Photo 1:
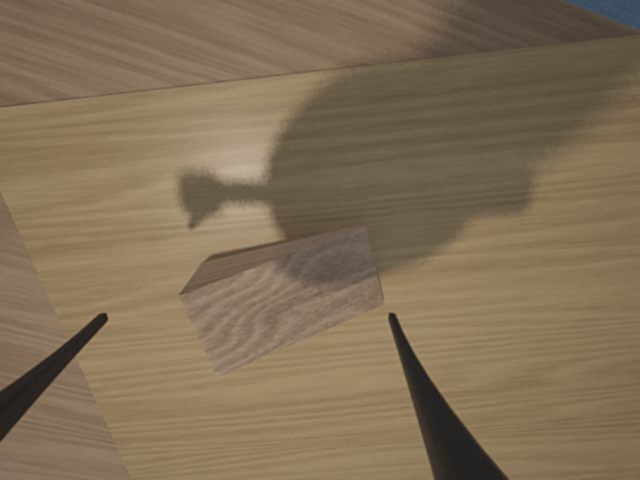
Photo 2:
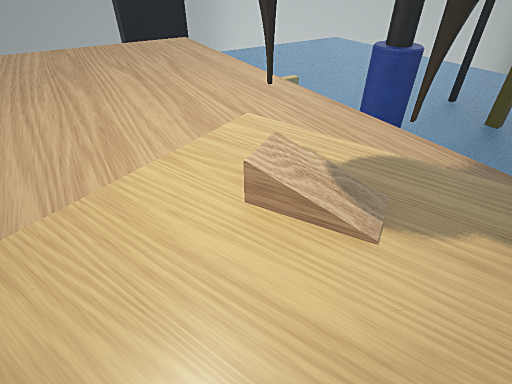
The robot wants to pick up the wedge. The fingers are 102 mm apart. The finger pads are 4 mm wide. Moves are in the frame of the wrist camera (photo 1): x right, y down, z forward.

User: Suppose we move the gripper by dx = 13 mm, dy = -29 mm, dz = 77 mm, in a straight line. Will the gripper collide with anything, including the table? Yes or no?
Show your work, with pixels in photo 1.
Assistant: Path of the gripper's tip: (248, 316) to (297, 238)
Height above the table: 65 mm to -16 mm
After 66 mm, a finger hits the table at (389, 251).
Answer: Yes

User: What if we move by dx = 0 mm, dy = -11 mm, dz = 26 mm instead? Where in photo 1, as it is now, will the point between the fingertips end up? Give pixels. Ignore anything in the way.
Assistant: (260, 277)

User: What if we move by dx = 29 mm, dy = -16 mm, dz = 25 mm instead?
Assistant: (326, 267)
